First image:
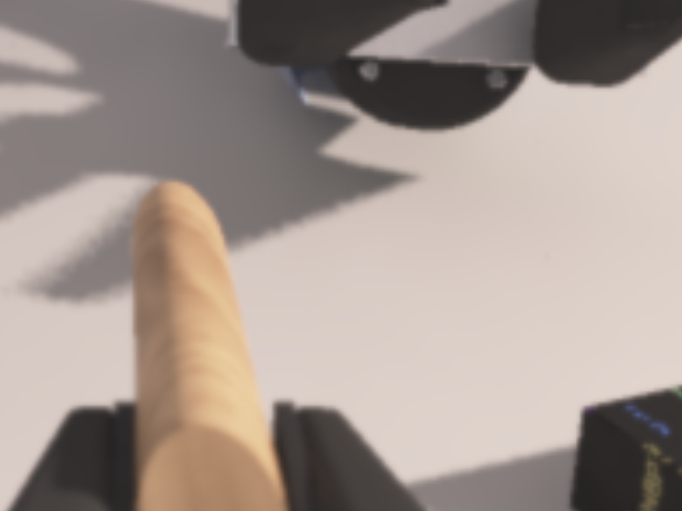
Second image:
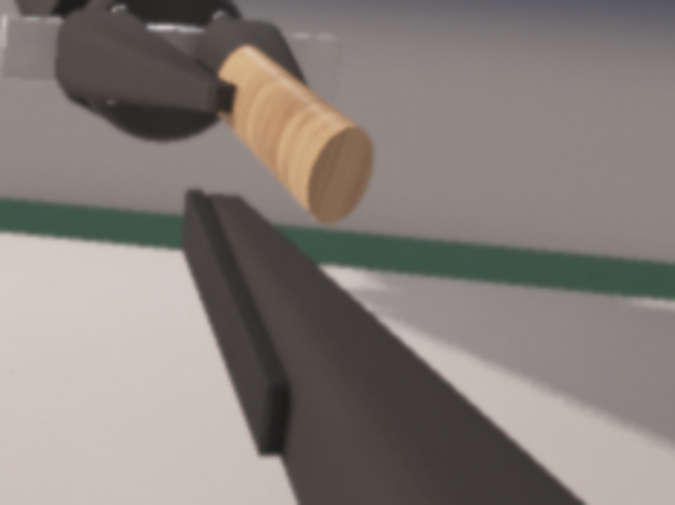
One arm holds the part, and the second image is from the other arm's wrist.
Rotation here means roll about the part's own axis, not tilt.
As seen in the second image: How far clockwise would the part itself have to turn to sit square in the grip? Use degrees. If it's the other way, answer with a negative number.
-12.0
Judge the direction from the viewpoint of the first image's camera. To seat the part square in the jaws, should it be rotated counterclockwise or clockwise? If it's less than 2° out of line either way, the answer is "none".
clockwise
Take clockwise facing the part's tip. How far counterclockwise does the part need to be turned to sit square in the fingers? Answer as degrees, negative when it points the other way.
12.0
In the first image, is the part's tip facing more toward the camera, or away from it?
away
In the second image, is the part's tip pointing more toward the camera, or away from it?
toward
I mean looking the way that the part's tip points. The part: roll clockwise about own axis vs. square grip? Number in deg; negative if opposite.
-12.0
